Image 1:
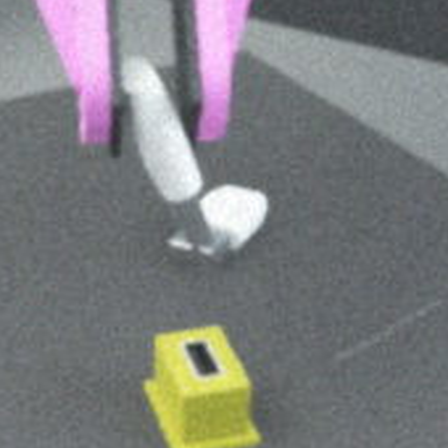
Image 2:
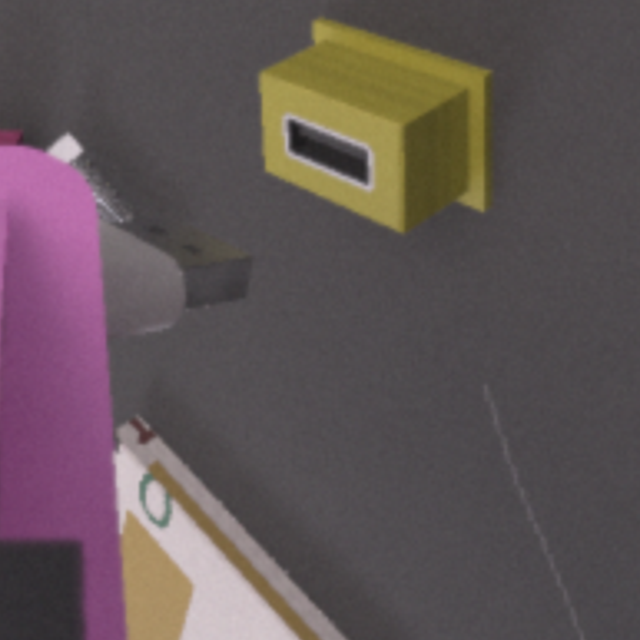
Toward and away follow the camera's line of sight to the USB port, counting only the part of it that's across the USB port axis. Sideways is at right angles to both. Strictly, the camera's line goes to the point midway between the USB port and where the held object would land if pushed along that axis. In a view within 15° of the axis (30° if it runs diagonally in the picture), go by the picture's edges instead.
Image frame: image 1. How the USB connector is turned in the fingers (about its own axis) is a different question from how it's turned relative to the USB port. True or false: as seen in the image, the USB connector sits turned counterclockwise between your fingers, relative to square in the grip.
True
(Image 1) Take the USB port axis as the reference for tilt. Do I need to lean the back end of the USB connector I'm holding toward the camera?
No.
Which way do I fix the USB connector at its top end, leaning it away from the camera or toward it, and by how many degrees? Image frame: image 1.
Away from the camera, 5.2°
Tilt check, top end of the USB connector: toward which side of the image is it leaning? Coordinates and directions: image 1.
Left
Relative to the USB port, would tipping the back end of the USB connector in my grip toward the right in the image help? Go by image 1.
Yes
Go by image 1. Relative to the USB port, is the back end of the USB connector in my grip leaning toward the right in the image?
No
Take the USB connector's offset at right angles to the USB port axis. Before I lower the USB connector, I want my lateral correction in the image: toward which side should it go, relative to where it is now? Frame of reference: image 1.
The right.
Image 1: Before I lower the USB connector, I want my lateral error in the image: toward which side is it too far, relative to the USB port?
The left.
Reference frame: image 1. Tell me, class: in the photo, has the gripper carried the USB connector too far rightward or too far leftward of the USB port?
It has carried it too far leftward.
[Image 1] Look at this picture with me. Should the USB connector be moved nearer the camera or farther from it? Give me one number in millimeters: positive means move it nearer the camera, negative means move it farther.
+4.8 mm
